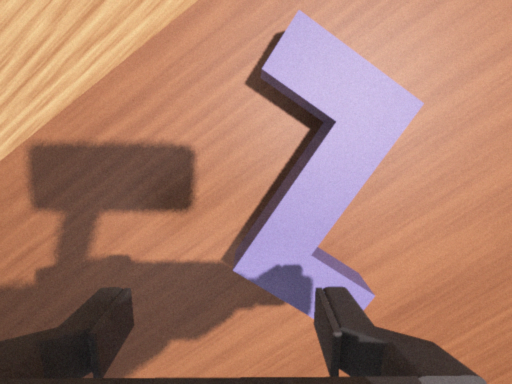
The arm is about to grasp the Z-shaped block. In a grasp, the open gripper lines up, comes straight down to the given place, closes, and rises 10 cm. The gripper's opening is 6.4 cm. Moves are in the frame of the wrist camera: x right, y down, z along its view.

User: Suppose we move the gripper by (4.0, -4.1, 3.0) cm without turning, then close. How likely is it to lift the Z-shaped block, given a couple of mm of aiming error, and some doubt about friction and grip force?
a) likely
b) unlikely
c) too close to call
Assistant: a

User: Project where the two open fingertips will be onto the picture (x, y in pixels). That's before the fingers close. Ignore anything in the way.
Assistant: (248, 191) and (390, 191)

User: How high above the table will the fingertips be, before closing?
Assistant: 1.9 cm

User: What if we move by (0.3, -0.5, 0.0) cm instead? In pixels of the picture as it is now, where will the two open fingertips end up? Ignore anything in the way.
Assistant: (140, 291) and (321, 290)

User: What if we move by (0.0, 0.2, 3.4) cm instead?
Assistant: (162, 283) and (300, 282)

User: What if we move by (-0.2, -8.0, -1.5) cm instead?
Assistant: (106, 62) and (316, 63)

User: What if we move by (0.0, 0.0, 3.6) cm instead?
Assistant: (163, 277) and (299, 277)

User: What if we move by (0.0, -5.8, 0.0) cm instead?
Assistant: (133, 141) and (314, 142)

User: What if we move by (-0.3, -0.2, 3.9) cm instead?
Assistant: (160, 270) and (293, 270)

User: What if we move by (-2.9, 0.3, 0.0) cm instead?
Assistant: (51, 313) and (233, 313)
